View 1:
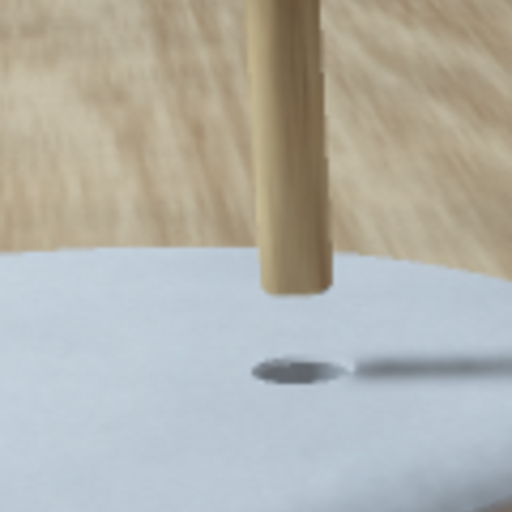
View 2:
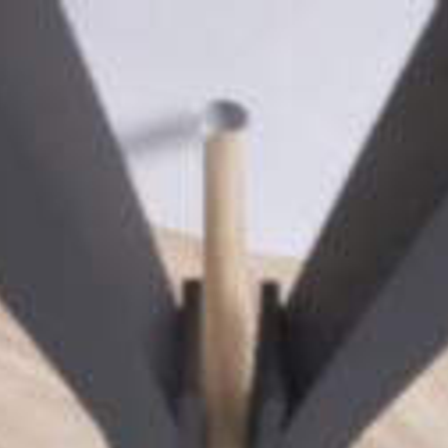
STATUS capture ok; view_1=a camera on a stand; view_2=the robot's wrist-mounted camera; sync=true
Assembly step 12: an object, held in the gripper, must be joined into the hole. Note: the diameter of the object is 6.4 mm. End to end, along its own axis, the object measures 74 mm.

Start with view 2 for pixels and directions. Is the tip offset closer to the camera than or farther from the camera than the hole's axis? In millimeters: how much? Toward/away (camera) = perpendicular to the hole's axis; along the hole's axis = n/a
closer, 0.5 mm
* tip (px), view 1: x=297, y=289
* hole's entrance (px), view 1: x=303, y=369
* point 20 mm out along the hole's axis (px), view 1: x=291, y=145
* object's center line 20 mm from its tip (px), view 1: x=285, y=61
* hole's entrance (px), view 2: x=223, y=118
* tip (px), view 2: x=222, y=143
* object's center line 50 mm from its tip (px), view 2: x=224, y=381
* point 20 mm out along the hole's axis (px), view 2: x=223, y=195
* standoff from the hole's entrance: 7.4 mm
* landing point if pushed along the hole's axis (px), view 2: x=222, y=116
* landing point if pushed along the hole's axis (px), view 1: x=301, y=370
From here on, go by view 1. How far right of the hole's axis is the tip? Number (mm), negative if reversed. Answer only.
-0.1
